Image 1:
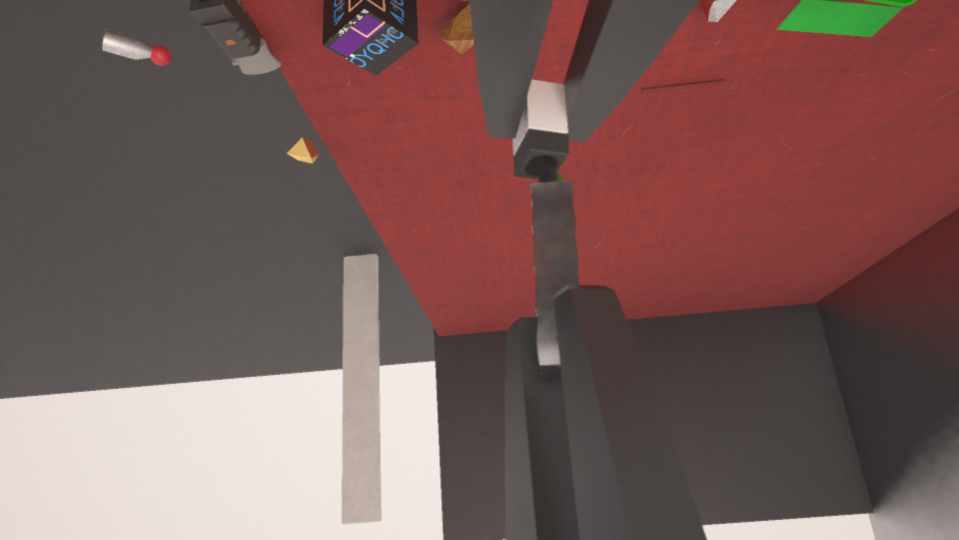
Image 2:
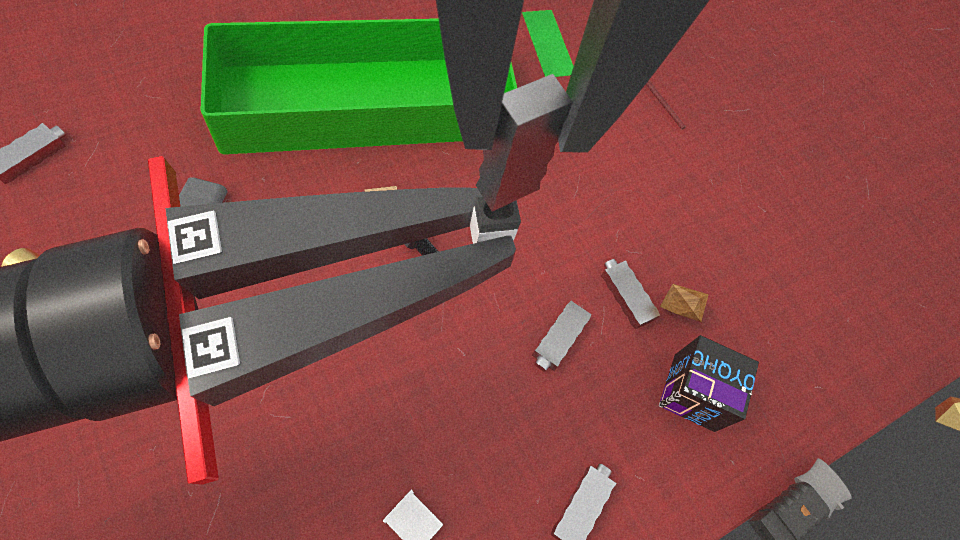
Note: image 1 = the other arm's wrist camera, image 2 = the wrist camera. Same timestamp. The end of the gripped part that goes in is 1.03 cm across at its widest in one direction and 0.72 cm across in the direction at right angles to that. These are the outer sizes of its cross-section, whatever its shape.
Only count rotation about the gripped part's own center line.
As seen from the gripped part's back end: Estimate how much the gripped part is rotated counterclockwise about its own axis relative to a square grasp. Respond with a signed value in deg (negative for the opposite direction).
28
